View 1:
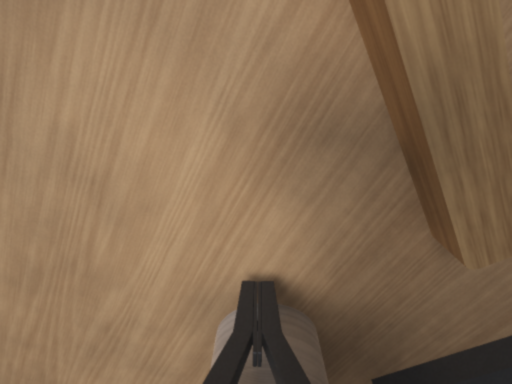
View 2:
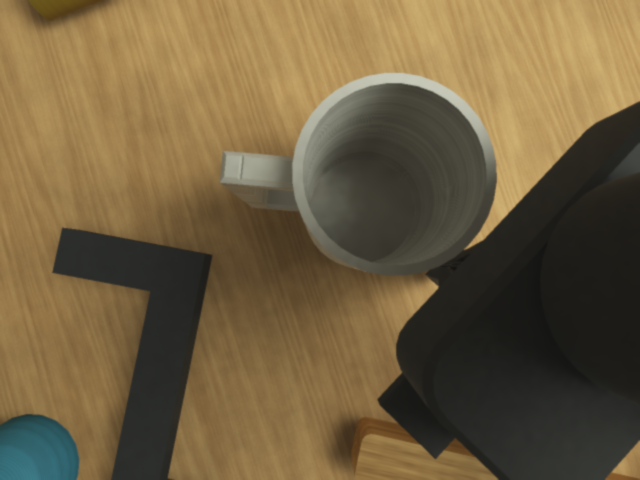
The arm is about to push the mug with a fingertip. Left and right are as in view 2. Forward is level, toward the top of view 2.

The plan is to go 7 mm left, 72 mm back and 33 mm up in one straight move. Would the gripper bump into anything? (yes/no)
no
